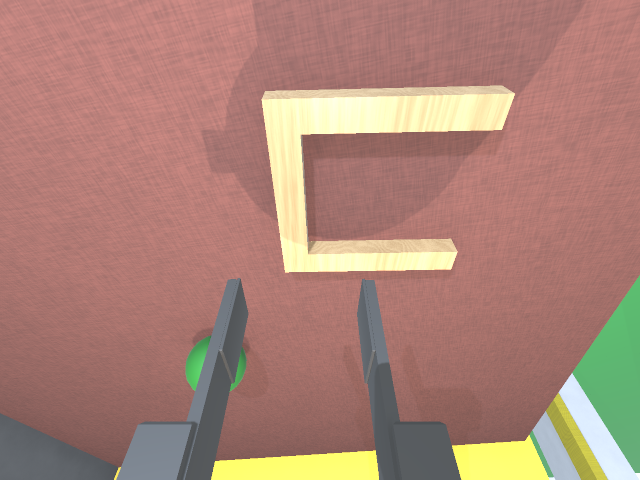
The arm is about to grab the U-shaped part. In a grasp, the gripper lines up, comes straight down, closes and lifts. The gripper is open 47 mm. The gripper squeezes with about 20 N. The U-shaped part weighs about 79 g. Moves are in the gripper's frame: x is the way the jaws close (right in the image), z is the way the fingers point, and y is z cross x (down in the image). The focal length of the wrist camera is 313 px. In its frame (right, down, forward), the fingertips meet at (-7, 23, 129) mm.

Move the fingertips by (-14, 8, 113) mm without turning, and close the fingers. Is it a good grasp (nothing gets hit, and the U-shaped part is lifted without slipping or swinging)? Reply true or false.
true
